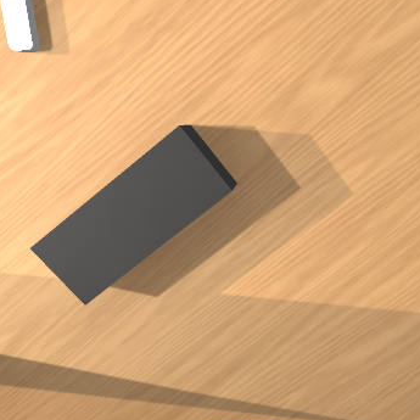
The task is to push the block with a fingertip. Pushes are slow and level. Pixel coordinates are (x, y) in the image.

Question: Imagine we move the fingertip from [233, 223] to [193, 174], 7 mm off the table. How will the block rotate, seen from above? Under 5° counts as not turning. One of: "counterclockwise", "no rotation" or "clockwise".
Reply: counterclockwise

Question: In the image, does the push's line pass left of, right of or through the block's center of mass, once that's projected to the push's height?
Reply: Right of it

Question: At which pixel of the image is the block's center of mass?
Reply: [138, 214]

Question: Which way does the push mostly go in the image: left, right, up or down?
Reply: up
